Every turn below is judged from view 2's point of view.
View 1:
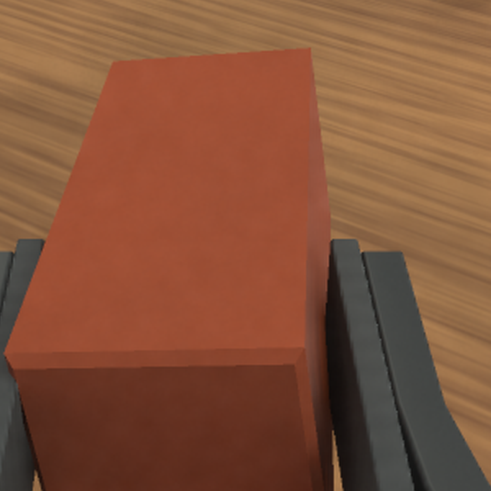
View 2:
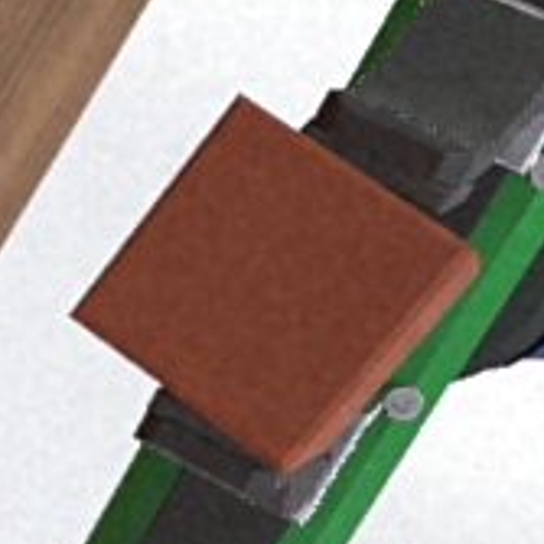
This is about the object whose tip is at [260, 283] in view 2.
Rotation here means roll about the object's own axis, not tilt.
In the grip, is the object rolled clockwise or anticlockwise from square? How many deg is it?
clockwise, 8°
